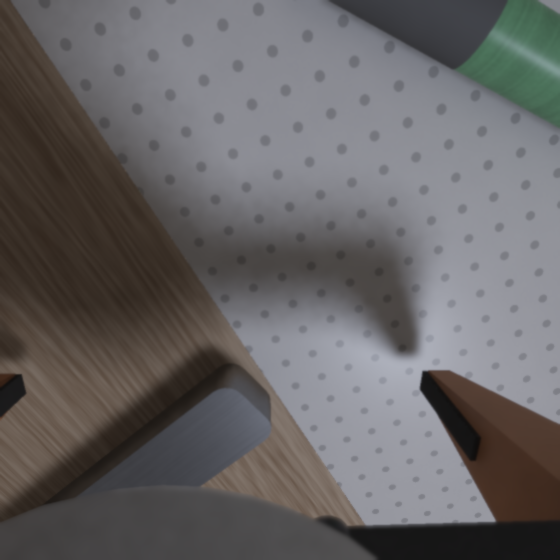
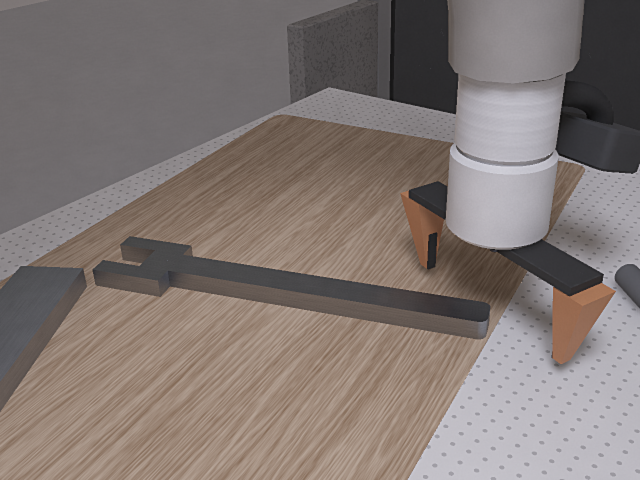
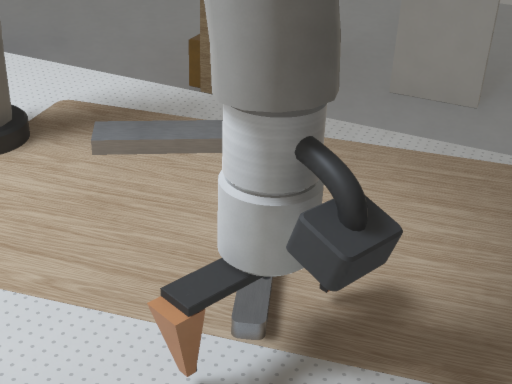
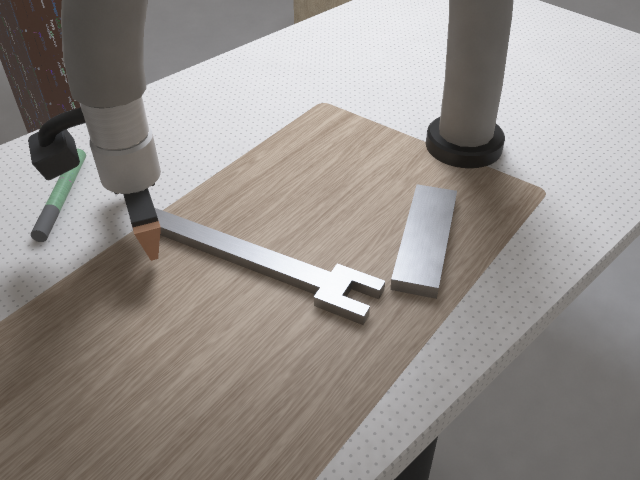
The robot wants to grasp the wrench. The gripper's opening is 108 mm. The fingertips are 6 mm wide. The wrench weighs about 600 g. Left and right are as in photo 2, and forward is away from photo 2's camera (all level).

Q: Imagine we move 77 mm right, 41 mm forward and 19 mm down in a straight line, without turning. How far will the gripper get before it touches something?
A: About 45 mm
